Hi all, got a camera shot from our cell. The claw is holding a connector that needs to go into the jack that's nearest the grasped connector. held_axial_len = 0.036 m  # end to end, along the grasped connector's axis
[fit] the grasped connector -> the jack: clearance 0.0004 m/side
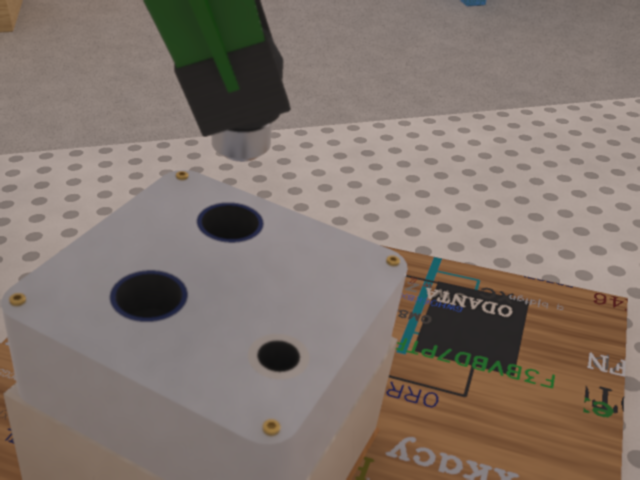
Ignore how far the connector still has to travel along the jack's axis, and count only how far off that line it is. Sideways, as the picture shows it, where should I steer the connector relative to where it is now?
Further left
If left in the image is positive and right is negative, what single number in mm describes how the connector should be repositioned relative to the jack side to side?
+2.2 mm
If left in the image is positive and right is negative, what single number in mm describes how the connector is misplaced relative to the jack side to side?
-2.2 mm
